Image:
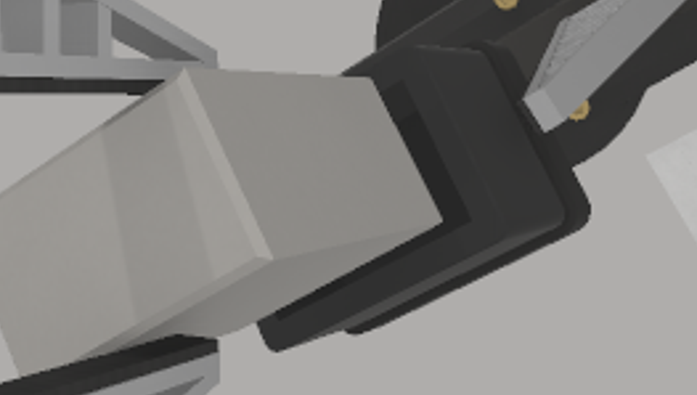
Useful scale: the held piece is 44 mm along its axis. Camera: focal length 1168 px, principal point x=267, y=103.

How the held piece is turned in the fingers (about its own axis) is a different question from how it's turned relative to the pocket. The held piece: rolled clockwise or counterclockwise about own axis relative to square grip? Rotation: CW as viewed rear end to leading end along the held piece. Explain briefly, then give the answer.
Across its leading end, its midline runs from x=276, y=145 to x=336, y=271
Square in the fingers, that would run from x=306, y=137 to x=306, y=277
So it's rolled about 29° counterclockwise
Final answer: counterclockwise
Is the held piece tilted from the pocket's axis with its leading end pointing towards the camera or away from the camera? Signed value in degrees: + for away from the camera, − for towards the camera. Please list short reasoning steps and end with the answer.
If it were straight, the held piece would be seen about 31° from end-on
It's seen about 28° from end-on
Its rear end leans 31 - 28 = 3° towards the camera, so its leading end points away from the camera
Final answer: 3
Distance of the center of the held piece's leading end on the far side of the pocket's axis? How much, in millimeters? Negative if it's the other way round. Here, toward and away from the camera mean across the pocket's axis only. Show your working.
Leading end at x=306, y=207, pocket at x=338, y=204
Gap along the axis ≈ 12.5 mm
Pushed straight in, it lands at x=352, y=200
Its miss has a component of 14.2 px towards the camera
Scale that way ≈ 6.21 px/mm
Offset = 14.2 / 6.21 = 2.3 mm
Final answer: -2.3
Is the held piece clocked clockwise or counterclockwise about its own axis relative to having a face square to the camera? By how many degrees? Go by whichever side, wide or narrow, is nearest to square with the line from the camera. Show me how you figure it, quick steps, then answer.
Across its leading end, its midline runs from x=276, y=145 to x=336, y=271
Square to the camera, that would run from x=295, y=138 to x=317, y=277
So it's rolled about 19° counterclockwise
Final answer: 19° counterclockwise
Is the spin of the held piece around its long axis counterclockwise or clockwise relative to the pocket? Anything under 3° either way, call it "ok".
ok
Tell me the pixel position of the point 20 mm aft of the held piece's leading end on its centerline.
x=226, y=220
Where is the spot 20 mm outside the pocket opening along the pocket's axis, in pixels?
x=260, y=216
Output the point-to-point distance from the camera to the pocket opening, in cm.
16.5 cm
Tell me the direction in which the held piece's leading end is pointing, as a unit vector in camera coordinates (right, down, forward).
[0.50, 0.00, 0.87]
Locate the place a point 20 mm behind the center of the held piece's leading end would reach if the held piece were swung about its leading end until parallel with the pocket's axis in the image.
x=218, y=221
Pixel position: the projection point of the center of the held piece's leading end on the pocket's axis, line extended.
x=291, y=211
